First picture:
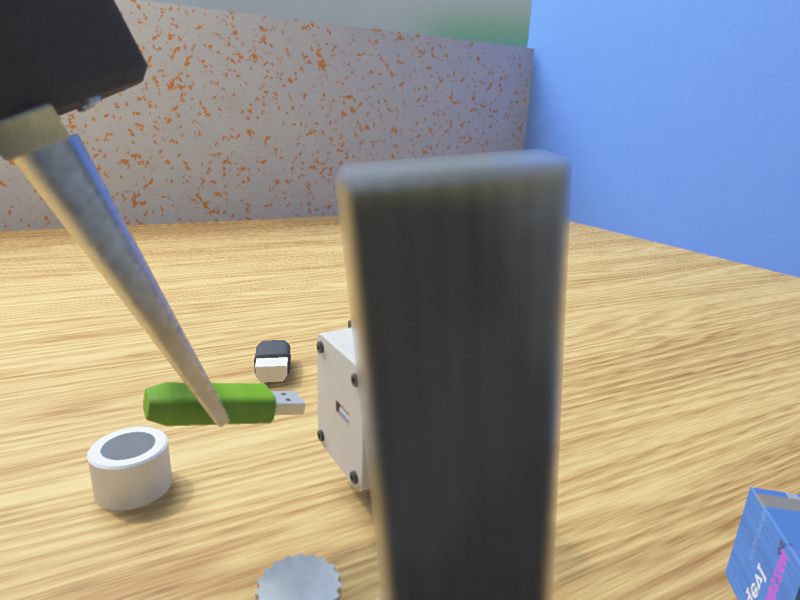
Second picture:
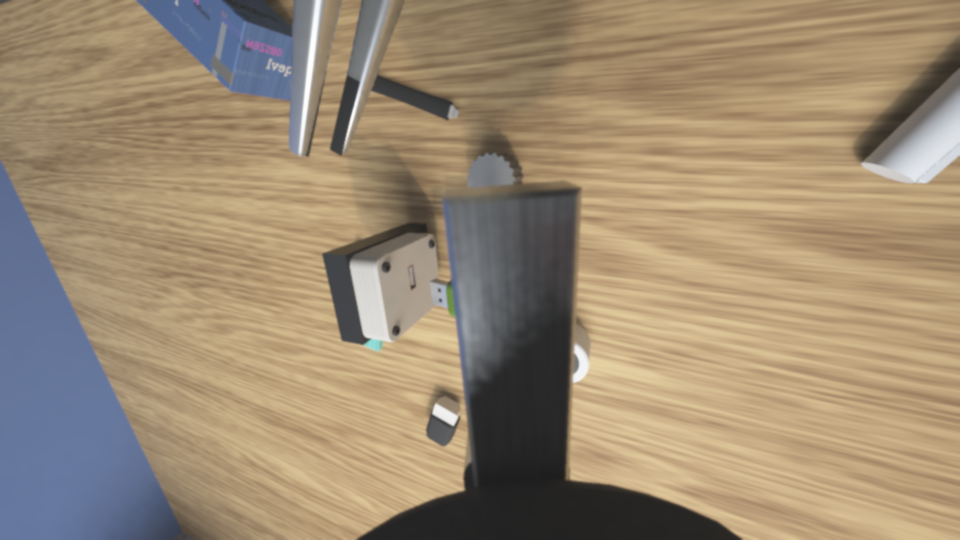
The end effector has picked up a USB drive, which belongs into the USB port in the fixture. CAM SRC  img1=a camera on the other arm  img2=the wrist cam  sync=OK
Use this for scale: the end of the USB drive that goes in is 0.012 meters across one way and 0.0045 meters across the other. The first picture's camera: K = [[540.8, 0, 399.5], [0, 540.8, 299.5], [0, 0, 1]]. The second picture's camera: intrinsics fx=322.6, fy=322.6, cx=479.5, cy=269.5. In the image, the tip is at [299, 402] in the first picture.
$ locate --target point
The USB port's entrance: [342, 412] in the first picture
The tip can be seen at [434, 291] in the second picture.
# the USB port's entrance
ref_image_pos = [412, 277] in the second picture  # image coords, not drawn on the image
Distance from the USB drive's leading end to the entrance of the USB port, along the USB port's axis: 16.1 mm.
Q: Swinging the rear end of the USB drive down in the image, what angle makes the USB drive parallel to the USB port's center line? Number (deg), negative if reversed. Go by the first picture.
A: +12
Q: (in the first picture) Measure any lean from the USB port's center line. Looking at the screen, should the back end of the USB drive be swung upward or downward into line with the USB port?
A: downward
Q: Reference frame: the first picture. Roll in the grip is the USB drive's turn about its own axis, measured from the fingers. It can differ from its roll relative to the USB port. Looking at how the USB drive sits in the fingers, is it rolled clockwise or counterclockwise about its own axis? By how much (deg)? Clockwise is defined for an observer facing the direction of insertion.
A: 0°
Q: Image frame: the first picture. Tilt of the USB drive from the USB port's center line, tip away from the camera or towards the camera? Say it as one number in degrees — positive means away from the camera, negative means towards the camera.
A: +6
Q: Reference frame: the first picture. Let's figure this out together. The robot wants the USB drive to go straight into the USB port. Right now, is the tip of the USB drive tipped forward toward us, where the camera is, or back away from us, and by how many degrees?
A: Back away from us, 6 degrees.
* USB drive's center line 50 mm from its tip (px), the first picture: [153, 403]
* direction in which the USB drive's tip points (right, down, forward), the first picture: [0.84, 0.09, 0.53]
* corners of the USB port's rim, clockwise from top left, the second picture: [407, 267], [413, 264], [416, 286], [411, 290]
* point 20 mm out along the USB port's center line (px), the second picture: [446, 280]
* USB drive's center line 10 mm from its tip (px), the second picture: [450, 295]
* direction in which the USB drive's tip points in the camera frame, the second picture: [-0.83, -0.16, 0.54]
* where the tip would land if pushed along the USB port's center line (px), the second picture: [405, 287]
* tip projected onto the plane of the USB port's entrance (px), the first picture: [339, 393]
